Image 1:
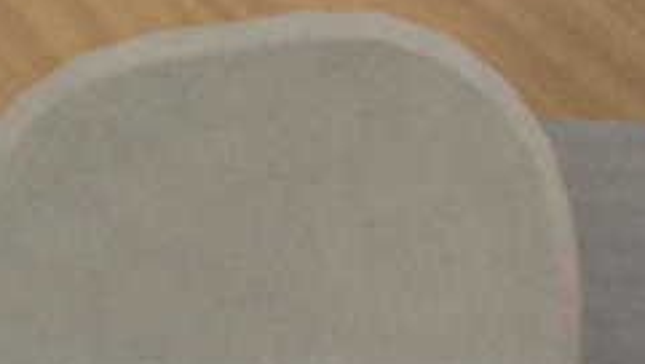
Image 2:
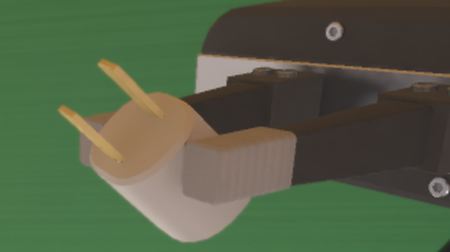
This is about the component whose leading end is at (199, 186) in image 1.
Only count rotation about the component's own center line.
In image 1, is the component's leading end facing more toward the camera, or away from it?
away
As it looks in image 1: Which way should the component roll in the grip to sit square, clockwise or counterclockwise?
clockwise
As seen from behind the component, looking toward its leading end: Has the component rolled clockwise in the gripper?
no
